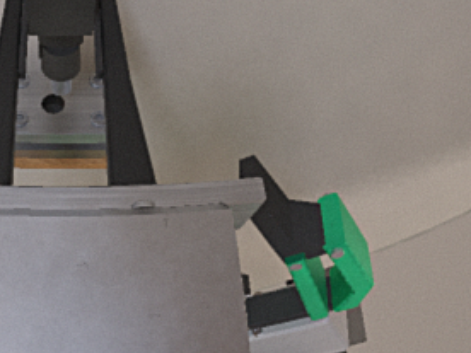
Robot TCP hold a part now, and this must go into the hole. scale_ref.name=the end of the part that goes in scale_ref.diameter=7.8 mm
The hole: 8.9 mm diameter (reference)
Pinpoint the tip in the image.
[60, 87]
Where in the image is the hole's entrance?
[53, 103]
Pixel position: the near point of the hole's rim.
[53, 113]
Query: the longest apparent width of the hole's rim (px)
24 px
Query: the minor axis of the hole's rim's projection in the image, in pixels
20 px
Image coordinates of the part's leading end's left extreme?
[49, 87]
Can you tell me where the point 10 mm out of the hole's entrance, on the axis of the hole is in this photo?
[52, 89]
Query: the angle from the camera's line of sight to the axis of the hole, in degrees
32 degrees
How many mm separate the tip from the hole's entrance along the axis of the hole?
11.6 mm
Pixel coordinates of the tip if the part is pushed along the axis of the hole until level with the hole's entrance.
[60, 104]
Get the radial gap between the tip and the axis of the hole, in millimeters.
2.8 mm
